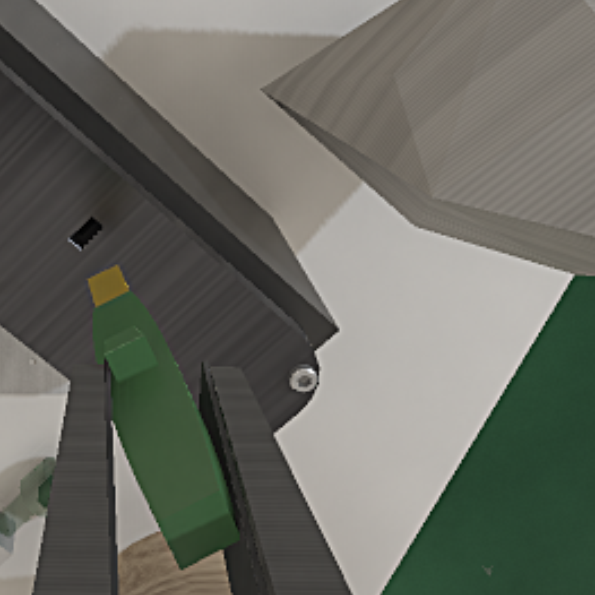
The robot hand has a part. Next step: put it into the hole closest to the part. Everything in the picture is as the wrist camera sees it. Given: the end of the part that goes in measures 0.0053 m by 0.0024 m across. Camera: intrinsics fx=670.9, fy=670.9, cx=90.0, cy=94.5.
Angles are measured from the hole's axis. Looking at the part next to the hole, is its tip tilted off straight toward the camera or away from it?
Its tip is tilted off away from the camera.
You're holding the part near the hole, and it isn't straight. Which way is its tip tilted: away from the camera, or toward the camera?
away
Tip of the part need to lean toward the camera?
Yes
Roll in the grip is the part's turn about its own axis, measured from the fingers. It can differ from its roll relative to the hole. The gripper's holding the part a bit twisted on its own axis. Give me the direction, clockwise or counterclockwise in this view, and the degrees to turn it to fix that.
Clockwise, 25.5°
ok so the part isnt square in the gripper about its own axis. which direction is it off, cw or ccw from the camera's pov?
ccw
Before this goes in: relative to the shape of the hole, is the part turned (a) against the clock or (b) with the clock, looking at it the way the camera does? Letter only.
b
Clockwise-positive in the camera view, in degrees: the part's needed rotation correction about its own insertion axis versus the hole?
-23.1°
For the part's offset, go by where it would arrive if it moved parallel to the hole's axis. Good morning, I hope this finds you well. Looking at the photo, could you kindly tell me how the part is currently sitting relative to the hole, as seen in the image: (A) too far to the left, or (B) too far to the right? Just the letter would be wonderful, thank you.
B
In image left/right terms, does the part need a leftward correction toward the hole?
Yes
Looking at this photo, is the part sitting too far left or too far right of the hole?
It's sitting too far right.
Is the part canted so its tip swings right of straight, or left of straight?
Left
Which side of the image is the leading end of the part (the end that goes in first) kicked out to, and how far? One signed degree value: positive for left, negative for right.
7.0°
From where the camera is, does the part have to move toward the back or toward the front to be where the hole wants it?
front
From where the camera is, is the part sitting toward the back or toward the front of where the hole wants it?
back
